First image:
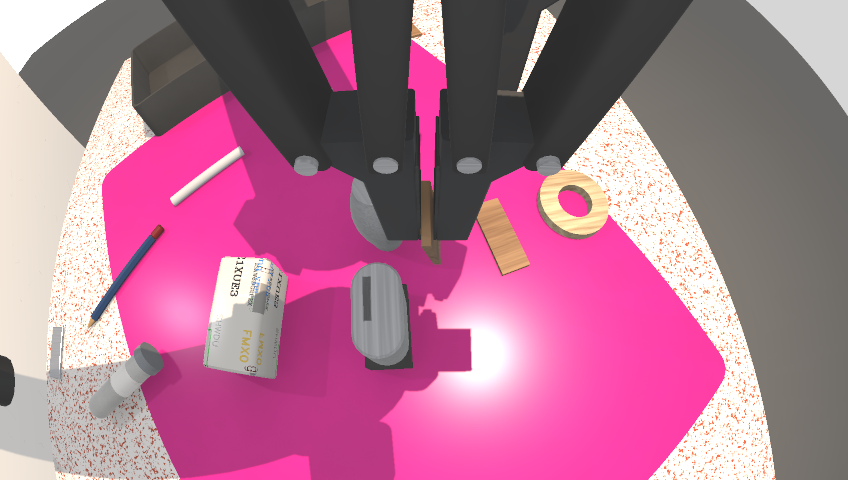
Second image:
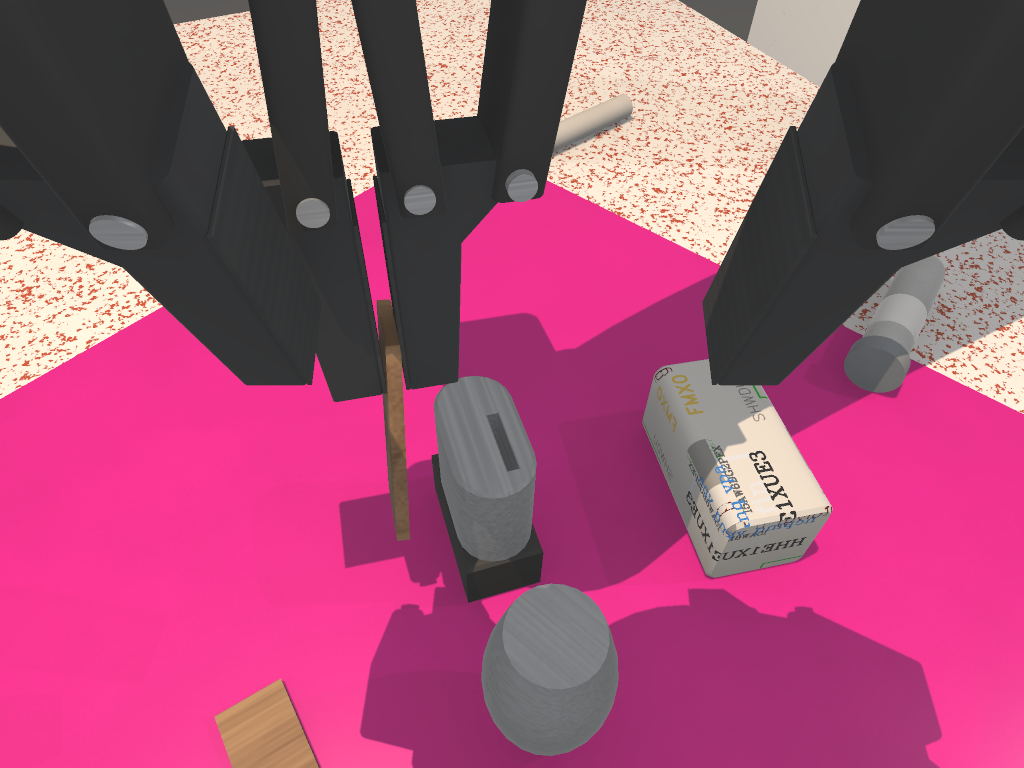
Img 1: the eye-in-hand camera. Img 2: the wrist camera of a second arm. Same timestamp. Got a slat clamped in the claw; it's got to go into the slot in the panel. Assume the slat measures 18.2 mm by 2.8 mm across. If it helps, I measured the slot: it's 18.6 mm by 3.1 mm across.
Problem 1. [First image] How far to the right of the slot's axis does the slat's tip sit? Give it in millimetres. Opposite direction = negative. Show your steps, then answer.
Lower end at (437, 241), slot at (366, 298)
Gap along the axis ≈ 9.5 mm
Pushed straight in, it lands at (436, 251)
Its miss has a component of 78.2 px to the right
Scale that way ≈ 2.42 px/mm
Offset = 78.2 / 2.42 = 32.3 mm
=> +32.3

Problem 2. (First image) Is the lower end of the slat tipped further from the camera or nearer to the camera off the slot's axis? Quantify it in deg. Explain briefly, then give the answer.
If it were straight, the slat would be seen about 24° from end-on
It's seen about 10° from end-on
Its top leans 24 - 10 = 14° nearer to the camera, so its lower end points further from the camera
=> further, 14°

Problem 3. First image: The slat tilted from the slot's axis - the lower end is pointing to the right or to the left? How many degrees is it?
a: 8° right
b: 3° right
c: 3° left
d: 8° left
a

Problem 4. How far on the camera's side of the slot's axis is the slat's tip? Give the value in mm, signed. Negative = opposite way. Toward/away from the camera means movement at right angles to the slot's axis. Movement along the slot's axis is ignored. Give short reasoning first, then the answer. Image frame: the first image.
The first image: lower end at (437, 241), slot at (366, 298)
The second image: lower end at (398, 511), slot at (502, 440)
Let g be the gap along the axis, d the offset away from the first image's camera, and s the offset to the right in the first image
s ≈ 32.3 mm
In the first image it looks 4.6 mm out along the axis: 0.31 g + 0.89 d - 0.34 s = 4.6
In the second image it looks -16.0 mm out along the axis: 0.59 g - 0.72 d - 0.35 s = -16.0
Solving: g = 9.4 mm, d = 14.2 mm
=> -14.2

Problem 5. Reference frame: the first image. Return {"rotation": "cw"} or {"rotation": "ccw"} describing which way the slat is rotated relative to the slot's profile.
{"rotation": "cw"}

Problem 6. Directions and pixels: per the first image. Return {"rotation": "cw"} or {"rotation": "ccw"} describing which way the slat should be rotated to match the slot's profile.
{"rotation": "ccw"}
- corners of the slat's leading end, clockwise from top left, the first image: (433, 219), (440, 219), (440, 264), (433, 264)
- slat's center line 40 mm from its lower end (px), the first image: (428, 219)
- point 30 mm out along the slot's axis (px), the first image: (352, 273)
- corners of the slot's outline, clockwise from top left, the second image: (486, 414), (498, 412), (519, 467), (507, 470)
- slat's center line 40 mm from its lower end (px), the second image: (390, 358)
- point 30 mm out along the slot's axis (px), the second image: (503, 361)
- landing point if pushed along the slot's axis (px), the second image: (402, 532)

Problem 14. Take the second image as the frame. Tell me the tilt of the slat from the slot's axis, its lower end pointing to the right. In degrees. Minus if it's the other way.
-3

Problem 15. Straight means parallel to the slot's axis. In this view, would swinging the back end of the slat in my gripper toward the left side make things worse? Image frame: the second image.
No
